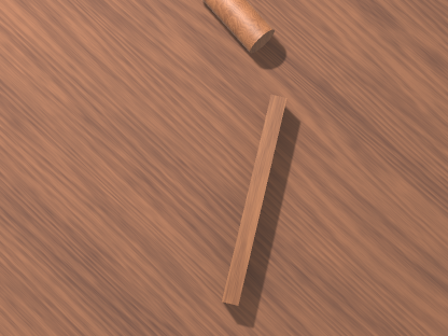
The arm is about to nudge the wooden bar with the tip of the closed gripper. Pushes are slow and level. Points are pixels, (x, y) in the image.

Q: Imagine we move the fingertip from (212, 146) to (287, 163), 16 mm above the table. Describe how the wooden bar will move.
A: It slides, and turns clockwise by about 30° (seen from above).
